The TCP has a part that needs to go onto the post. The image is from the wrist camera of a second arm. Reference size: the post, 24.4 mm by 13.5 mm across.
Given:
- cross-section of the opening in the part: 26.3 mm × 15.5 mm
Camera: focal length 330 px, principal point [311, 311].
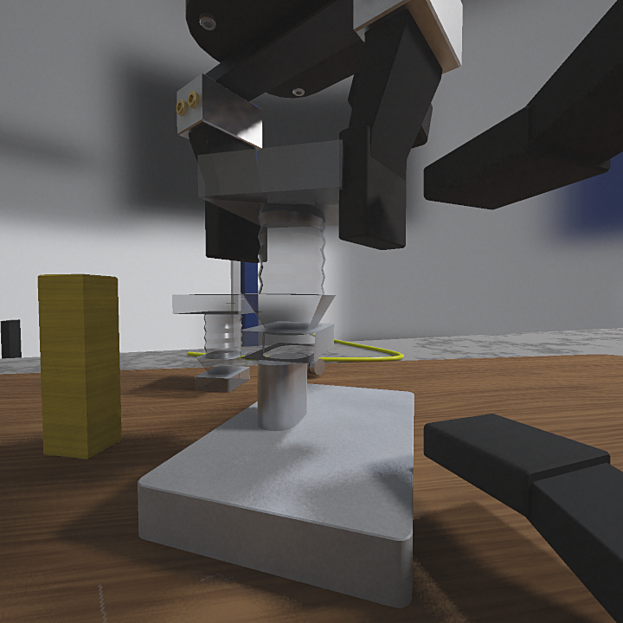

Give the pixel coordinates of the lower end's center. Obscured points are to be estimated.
[291, 351]

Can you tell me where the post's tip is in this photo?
[283, 358]

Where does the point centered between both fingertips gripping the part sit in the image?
[295, 253]

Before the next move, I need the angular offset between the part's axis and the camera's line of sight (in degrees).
79.6

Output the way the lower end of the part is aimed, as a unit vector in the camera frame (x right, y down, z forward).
[-0.02, 1.00, 0.06]

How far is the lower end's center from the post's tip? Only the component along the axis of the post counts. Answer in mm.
3.3 mm

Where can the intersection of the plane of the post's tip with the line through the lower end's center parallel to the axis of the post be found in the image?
[292, 361]

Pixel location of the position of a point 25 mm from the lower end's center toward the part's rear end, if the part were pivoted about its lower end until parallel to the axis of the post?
[291, 278]

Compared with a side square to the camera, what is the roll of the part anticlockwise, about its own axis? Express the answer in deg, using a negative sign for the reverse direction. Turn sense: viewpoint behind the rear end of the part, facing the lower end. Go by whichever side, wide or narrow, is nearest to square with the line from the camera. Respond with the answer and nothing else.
-18.6

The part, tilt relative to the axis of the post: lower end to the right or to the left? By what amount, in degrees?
0.8° left

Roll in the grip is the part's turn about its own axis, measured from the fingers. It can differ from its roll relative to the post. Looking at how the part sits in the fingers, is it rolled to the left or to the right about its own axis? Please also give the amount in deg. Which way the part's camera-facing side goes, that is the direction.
23.2° right

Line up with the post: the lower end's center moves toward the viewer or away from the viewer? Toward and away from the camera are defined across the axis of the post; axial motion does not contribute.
Away
